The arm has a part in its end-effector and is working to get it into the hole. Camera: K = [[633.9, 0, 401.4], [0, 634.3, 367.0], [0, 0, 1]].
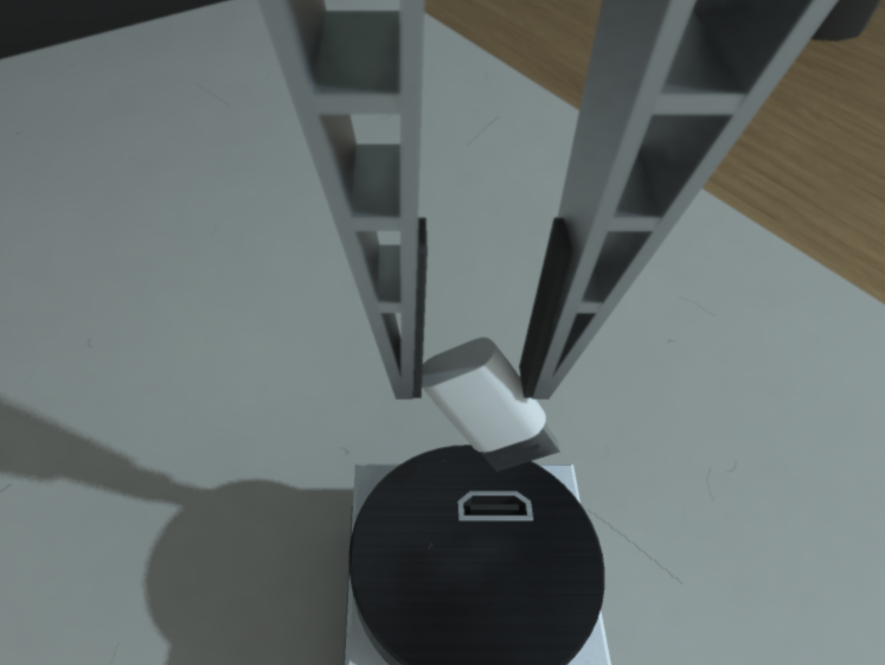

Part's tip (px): x=527, y=453
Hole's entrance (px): x=494, y=505
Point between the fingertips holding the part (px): x=470, y=382
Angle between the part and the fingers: 32.5°
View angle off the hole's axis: 27.0°
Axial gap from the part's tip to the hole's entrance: 21 mm
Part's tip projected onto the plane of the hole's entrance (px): x=513, y=499
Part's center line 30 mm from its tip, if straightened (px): x=554, y=363

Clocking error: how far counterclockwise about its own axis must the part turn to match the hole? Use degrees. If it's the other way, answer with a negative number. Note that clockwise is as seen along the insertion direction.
0.0

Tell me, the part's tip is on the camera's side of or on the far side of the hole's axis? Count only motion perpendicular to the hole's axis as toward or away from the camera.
Far side

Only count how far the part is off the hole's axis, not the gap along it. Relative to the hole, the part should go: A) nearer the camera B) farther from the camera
A

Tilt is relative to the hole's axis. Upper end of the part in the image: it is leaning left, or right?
left

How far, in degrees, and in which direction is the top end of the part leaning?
32.0° to the left
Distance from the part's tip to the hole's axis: 5 mm
